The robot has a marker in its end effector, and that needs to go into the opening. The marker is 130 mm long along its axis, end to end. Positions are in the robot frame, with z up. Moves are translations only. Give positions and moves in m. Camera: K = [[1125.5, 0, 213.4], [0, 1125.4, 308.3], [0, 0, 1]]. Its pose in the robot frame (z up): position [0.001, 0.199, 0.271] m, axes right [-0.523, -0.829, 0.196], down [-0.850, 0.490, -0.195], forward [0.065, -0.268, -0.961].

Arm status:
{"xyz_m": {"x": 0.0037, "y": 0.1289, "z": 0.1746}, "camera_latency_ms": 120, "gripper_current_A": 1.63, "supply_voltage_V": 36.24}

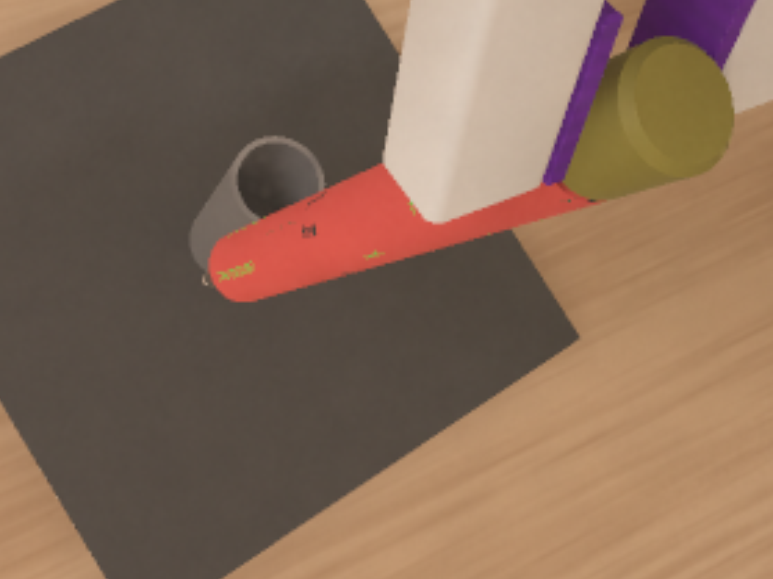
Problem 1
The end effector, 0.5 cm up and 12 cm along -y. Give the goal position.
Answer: {"x": 0.0037, "y": 0.0089, "z": 0.1796}
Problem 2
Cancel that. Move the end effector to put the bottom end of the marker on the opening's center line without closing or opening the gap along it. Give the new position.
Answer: {"x": 0.0144, "y": 0.1023, "z": 0.1746}
